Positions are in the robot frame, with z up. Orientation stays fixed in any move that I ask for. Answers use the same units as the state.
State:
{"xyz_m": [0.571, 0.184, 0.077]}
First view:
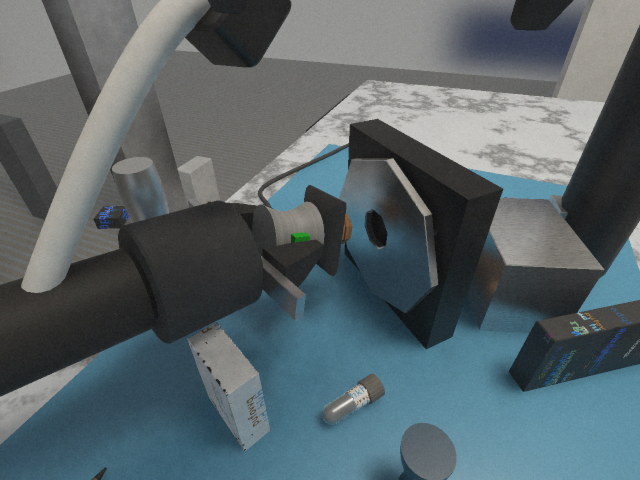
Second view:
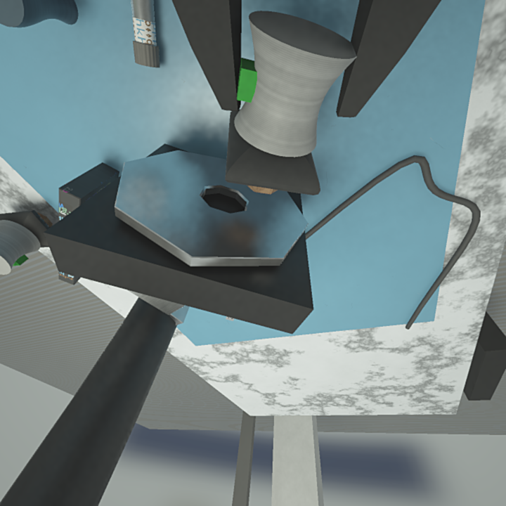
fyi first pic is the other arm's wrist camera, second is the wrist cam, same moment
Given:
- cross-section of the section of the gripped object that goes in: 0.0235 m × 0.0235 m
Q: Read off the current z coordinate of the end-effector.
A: 0.077

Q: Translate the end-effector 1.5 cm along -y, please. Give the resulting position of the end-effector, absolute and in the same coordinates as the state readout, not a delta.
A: [0.571, 0.169, 0.077]
